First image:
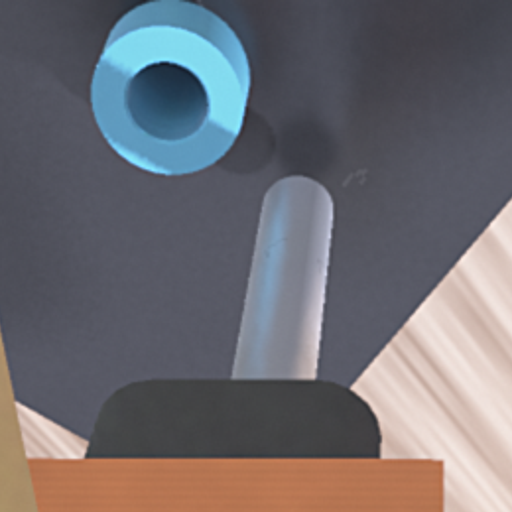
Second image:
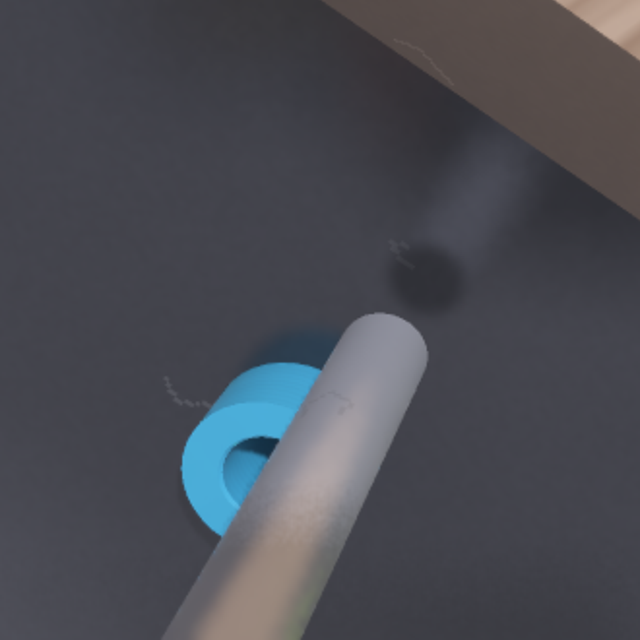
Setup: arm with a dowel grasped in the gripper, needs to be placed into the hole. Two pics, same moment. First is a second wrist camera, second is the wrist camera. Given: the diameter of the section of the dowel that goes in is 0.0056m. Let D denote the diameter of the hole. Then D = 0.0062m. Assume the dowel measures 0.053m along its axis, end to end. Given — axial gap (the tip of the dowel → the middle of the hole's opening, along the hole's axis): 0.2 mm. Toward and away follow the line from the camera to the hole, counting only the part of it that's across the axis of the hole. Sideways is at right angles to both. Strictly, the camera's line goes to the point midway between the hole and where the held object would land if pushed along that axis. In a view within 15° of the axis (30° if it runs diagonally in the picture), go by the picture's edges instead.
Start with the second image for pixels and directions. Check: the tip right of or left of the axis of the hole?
right
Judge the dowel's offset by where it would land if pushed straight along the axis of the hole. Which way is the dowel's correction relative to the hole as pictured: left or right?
Left
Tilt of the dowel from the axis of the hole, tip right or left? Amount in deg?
1.4 degrees left
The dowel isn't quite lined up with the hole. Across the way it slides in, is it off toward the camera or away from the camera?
toward
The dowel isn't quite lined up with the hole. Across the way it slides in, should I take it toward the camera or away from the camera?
away
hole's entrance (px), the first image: (167, 102)
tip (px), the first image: (297, 209)
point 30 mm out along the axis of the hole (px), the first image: (105, 305)
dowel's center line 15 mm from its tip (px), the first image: (283, 309)
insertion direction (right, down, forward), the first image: [0.04, -0.66, 0.75]
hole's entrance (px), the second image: (267, 479)
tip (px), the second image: (383, 353)
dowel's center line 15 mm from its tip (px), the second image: (313, 487)
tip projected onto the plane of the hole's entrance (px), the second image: (384, 351)
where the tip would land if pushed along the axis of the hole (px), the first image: (298, 207)
